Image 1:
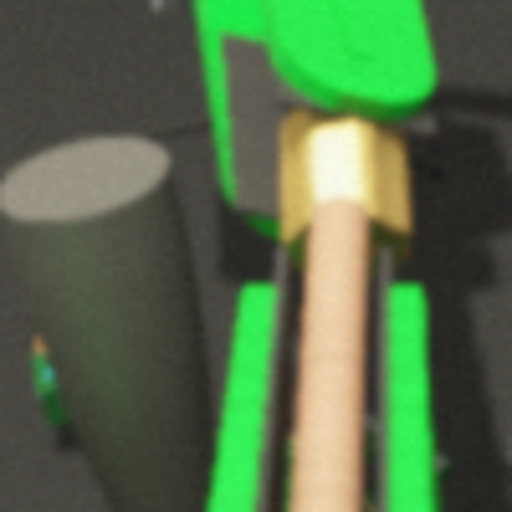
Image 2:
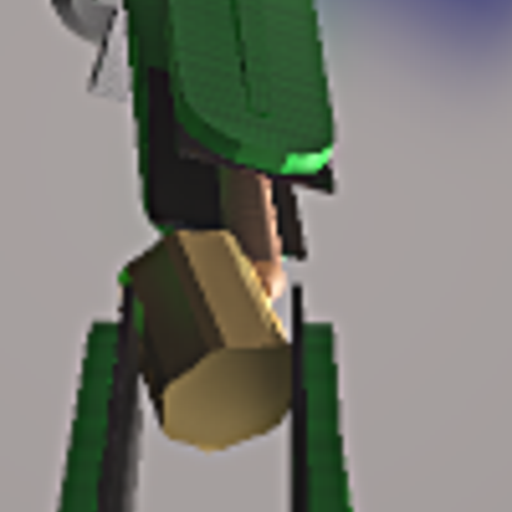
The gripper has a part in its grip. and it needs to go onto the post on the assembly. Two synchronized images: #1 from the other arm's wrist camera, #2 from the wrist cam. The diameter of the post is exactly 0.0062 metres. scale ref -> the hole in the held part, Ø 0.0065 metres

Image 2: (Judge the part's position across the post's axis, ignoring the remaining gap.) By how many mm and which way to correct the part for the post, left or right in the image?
8.0 mm right
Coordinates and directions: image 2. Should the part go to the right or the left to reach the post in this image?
The right
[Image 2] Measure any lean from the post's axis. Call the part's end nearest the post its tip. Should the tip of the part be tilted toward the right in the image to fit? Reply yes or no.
yes
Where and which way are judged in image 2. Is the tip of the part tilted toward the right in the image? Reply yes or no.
no
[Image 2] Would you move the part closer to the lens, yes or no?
No
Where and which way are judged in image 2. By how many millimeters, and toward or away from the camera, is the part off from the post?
4.1 mm toward the camera.
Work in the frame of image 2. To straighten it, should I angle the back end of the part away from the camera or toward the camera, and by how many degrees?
Toward the camera, 10 degrees
